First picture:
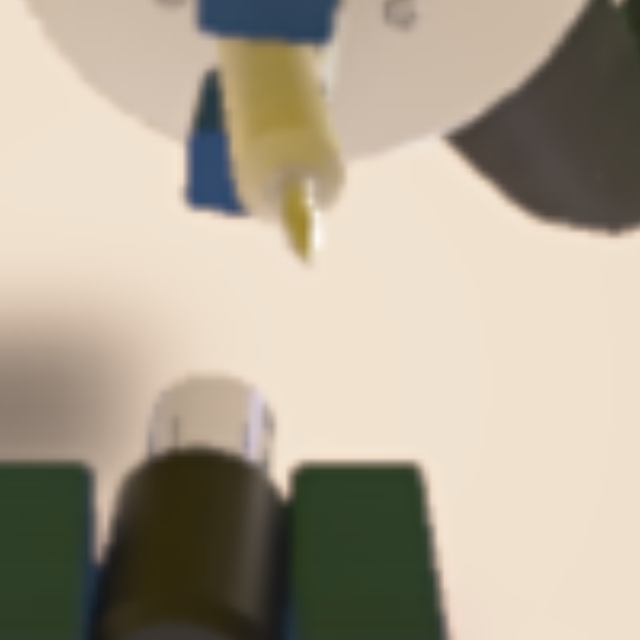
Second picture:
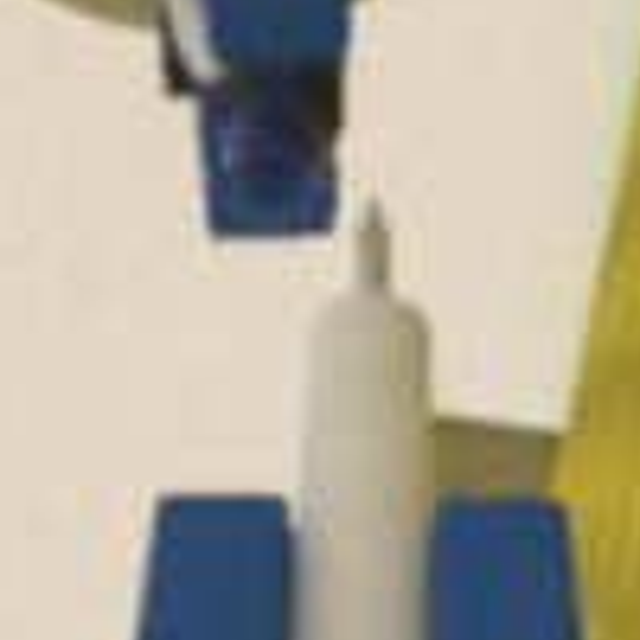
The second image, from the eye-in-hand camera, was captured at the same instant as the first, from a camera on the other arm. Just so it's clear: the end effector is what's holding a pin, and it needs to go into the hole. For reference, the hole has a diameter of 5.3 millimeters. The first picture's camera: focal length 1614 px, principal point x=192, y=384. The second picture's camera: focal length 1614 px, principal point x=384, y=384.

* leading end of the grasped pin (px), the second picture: x=374, y=197
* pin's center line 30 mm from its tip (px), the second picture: x=364, y=502
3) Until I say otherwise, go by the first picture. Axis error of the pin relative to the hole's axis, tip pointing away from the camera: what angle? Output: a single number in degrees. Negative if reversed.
-1
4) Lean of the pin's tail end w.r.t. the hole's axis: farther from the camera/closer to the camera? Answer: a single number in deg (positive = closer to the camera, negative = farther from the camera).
-1
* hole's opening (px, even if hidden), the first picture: x=212, y=424
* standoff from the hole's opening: 9.2 mm
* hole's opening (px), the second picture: x=273, y=188
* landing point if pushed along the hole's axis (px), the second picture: x=375, y=133
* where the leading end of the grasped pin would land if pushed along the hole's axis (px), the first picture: x=304, y=329
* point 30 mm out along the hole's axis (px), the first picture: x=237, y=231
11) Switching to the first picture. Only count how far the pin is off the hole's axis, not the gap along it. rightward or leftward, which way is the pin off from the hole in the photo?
rightward
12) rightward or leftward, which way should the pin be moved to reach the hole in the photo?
leftward
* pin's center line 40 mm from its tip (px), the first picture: x=266, y=63
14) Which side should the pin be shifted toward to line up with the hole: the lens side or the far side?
the far side
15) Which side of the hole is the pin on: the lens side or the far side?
the lens side
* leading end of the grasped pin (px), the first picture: x=307, y=264
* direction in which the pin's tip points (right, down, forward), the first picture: [0.04, 0.54, -0.84]
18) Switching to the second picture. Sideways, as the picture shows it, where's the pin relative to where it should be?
Too far right
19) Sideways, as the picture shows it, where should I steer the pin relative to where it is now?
Further left
